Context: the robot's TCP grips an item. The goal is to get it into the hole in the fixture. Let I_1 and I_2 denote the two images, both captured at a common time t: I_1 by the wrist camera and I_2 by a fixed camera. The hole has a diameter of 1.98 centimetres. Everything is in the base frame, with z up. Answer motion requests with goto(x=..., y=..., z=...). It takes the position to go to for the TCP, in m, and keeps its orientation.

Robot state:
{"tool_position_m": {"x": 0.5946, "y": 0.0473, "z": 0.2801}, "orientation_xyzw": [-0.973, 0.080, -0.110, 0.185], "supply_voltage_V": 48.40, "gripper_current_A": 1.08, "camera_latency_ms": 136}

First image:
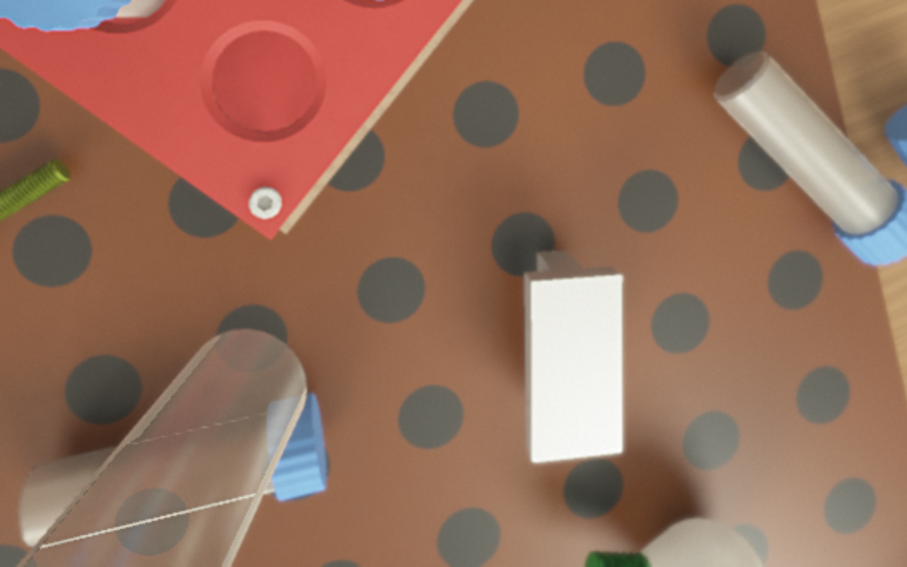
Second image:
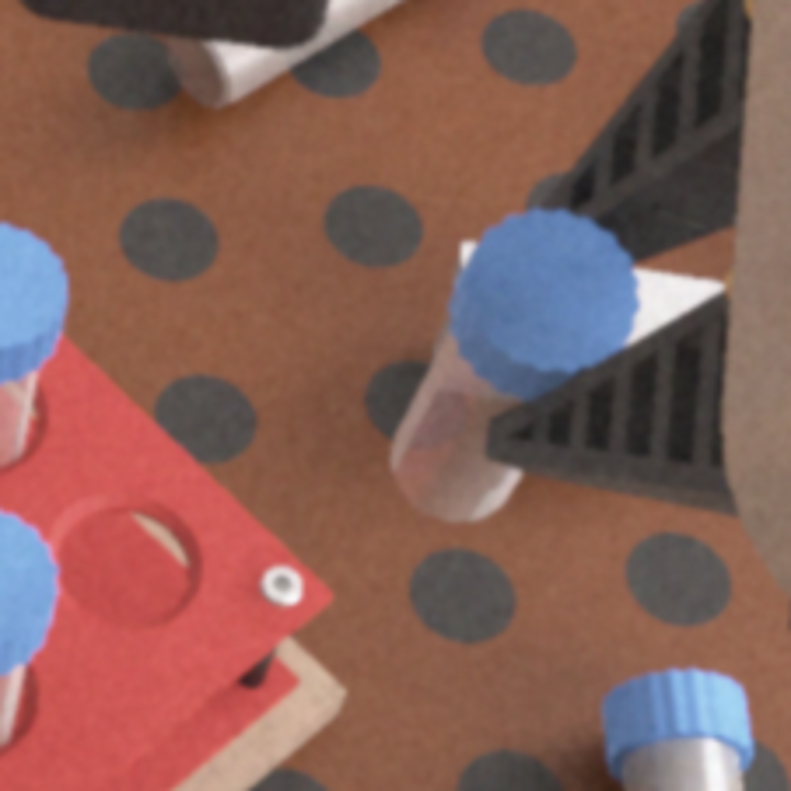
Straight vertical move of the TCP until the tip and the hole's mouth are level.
goto(x=0.5946, y=0.0473, z=0.2388)
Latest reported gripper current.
1.08 A
